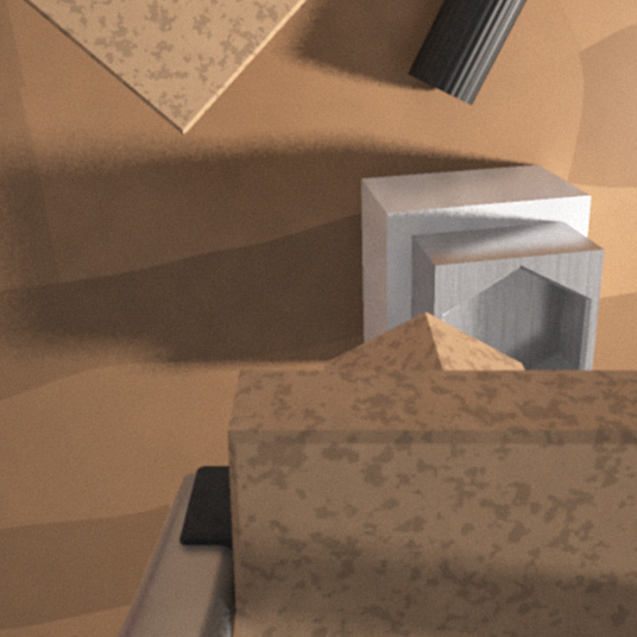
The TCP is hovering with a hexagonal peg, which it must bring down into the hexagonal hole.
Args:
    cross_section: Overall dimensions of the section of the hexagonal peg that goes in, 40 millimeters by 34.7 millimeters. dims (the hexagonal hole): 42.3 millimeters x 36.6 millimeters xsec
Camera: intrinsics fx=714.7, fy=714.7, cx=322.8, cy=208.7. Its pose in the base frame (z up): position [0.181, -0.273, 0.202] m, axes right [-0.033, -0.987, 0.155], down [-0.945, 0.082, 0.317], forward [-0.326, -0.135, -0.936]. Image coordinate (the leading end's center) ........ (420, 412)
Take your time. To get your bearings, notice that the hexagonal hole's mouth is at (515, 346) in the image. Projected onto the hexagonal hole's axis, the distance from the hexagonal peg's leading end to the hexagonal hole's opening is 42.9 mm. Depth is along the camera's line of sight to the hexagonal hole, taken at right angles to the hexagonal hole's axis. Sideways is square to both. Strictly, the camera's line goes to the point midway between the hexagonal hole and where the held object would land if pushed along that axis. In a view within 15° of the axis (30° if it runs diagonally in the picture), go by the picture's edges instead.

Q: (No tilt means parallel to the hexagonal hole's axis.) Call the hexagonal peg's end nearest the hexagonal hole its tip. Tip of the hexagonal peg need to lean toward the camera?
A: Yes
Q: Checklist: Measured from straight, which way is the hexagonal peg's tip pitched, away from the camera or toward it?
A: The tip is pitched 5° away from the camera.
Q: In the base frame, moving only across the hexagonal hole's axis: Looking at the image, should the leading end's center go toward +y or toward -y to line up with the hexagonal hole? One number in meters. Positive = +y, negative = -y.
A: -0.037
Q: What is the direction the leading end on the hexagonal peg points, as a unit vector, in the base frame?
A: [-0.01, -0.15, -0.99]
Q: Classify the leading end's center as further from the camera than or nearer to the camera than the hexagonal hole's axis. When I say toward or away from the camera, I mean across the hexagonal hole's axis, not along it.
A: Nearer
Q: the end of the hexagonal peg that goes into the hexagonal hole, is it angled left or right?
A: right
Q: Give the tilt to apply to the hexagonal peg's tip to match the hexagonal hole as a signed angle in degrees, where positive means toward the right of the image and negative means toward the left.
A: -7°
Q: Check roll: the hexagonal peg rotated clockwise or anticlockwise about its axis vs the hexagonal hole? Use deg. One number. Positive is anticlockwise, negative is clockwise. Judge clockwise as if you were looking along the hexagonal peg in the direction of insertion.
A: -2
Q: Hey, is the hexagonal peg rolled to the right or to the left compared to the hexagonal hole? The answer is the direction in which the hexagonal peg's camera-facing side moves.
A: Right
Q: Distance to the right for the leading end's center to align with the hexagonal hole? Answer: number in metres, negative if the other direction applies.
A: +0.024
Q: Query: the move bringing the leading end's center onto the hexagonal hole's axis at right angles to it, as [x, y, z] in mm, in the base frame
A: [-15.4, -37.3, 0.0]
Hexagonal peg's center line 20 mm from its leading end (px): (437, 487)
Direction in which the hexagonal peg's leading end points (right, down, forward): [0.00, -0.31, 0.95]
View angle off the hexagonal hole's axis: 38°
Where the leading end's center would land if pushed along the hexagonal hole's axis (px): (369, 306)
